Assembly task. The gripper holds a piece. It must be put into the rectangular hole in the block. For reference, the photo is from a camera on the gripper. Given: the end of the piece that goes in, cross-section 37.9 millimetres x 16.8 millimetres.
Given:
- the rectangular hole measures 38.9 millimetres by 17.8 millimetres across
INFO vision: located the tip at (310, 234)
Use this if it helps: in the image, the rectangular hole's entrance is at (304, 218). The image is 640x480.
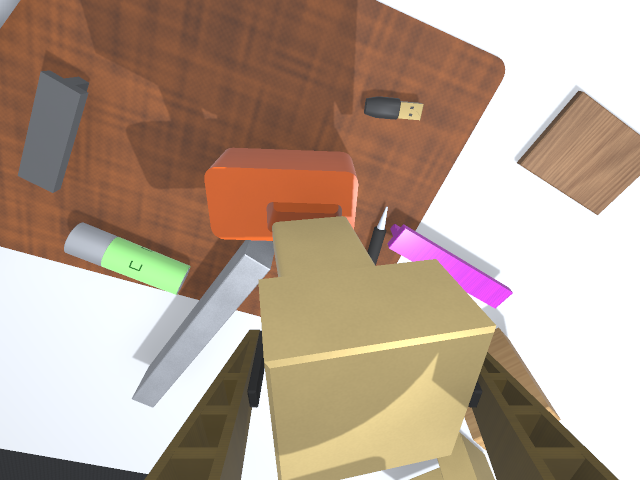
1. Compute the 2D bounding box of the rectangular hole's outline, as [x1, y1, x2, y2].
[266, 201, 342, 234]
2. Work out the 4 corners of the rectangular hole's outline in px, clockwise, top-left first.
(266, 201), (342, 204), (340, 234), (267, 232)
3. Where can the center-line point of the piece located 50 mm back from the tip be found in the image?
(333, 296)
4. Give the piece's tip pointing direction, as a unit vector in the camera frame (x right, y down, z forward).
[-0.20, -0.49, 0.85]
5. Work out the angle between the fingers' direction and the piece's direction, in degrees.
11°
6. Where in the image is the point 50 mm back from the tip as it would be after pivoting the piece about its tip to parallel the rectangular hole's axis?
(307, 298)
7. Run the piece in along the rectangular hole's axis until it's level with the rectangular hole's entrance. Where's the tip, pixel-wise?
(311, 224)
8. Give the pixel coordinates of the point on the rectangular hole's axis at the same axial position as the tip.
(303, 227)
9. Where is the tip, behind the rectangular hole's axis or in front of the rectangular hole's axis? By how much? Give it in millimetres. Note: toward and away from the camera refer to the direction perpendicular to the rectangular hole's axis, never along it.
Behind, 3 mm
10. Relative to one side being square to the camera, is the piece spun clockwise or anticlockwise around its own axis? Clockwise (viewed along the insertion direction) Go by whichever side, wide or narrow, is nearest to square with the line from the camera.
Clockwise
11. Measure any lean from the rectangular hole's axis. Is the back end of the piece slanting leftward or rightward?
It slants rightward.
